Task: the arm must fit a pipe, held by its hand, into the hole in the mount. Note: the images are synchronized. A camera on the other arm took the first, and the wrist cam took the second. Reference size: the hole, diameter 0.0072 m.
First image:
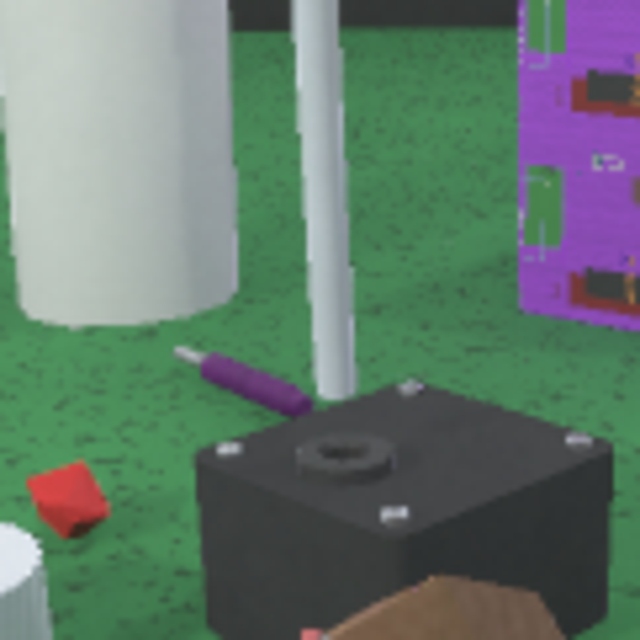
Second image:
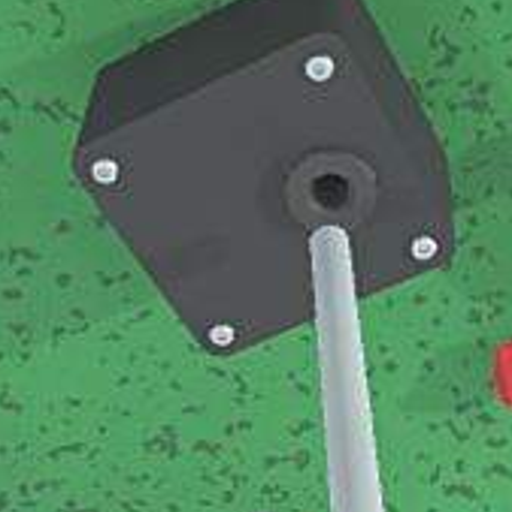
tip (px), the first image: (336, 390)
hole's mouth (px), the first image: (345, 450)
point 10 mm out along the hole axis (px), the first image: (343, 390)
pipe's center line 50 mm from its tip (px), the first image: (319, 88)
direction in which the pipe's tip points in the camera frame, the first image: [0.01, 0.81, 0.59]
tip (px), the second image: (329, 242)
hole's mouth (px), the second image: (330, 193)
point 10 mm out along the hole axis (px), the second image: (329, 224)
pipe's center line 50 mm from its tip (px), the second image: (344, 387)
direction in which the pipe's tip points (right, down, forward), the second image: [-0.07, -0.54, 0.84]
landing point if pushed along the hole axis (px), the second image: (330, 216)
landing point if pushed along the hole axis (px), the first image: (338, 440)
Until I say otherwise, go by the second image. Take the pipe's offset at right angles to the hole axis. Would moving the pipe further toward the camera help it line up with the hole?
Yes
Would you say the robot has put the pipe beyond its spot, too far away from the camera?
Yes
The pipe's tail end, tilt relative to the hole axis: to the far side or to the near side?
near side
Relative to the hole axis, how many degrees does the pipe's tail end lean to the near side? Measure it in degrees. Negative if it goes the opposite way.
8
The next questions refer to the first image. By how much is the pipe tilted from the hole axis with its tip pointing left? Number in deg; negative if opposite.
-1
